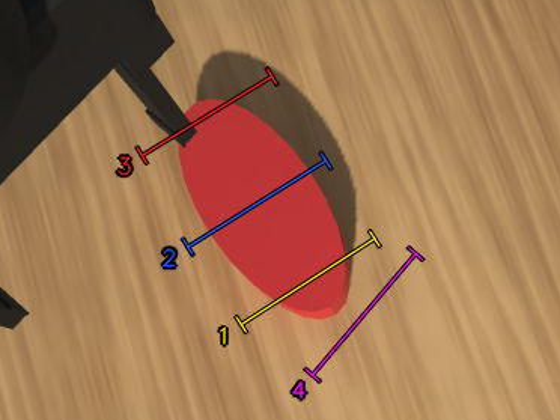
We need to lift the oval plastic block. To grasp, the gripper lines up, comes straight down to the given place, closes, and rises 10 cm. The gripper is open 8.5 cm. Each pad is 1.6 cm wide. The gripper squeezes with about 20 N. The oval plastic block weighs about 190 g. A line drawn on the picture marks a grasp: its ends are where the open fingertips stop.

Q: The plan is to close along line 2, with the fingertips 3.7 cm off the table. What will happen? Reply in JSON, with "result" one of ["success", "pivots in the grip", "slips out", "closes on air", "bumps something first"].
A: {"result": "closes on air"}
